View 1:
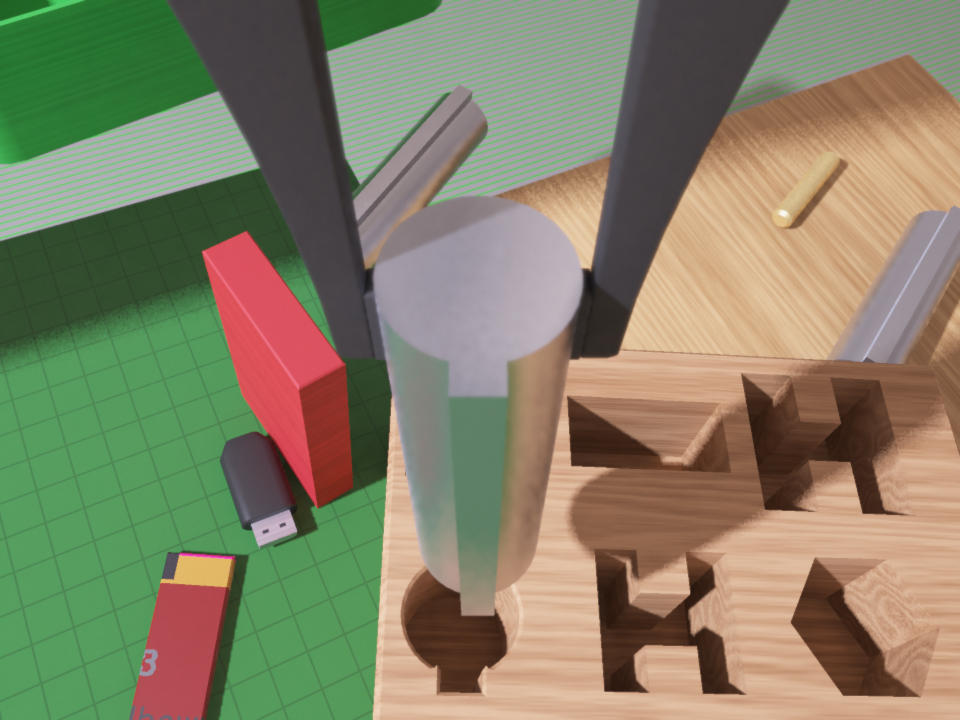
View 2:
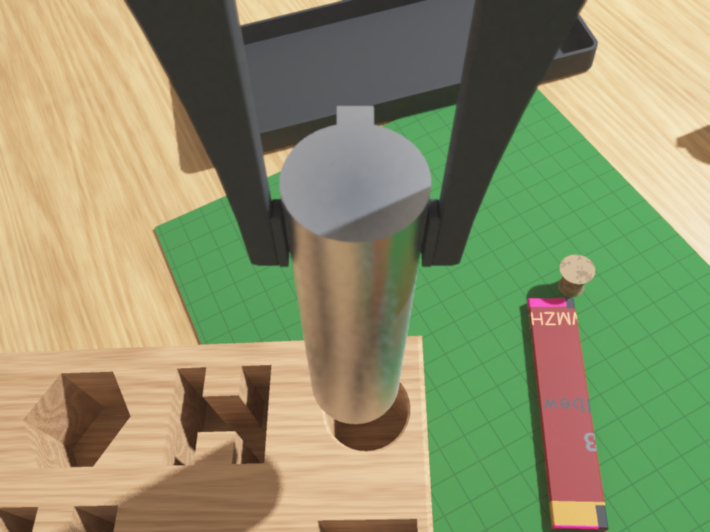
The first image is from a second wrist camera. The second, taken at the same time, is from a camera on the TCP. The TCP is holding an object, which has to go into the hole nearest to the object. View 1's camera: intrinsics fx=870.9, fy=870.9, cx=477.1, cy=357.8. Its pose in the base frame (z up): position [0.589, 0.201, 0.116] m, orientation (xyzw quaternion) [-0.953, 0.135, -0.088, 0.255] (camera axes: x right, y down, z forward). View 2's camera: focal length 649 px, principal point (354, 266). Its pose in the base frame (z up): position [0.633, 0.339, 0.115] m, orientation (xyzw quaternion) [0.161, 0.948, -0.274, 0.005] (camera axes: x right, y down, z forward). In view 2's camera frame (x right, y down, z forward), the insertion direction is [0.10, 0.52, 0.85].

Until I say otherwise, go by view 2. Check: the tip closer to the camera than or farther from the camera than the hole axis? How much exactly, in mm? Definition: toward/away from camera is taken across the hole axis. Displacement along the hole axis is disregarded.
6.2 mm closer

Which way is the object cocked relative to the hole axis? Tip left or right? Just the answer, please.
Left

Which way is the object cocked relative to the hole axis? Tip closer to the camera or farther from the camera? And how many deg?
2° farther

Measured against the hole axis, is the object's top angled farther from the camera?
No
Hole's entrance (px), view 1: (462, 613)
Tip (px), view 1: (477, 535)
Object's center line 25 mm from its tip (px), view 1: (477, 494)
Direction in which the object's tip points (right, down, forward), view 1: [0.00, 0.52, 0.86]
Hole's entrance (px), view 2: (366, 408)
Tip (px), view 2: (355, 381)
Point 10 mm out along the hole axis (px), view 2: (364, 400)
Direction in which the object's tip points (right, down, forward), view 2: [0.00, 0.52, 0.86]
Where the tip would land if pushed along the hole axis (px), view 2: (367, 425)
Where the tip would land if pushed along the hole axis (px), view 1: (461, 590)

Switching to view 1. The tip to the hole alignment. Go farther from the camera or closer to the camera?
Closer

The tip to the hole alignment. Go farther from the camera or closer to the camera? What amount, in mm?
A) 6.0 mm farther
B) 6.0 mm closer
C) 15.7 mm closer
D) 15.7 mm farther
B

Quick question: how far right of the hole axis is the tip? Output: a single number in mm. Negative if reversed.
-2.0

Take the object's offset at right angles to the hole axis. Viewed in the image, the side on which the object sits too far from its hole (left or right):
Left
